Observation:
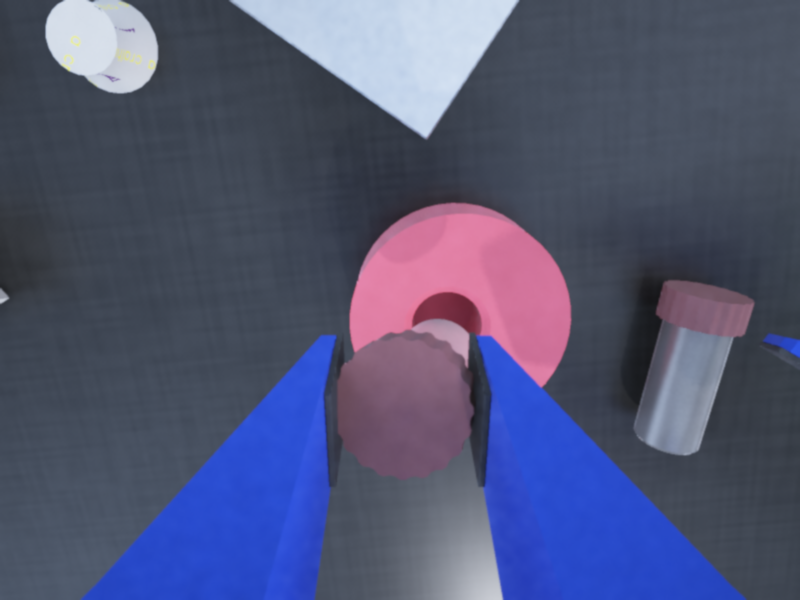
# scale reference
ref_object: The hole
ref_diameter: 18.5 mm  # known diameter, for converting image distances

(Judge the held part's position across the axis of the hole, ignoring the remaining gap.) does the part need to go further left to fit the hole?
no
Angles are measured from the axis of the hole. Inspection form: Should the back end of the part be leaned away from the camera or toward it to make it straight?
The back end should be leaned 14° away from the camera.
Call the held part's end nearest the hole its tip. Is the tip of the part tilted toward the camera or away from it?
away
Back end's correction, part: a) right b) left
a
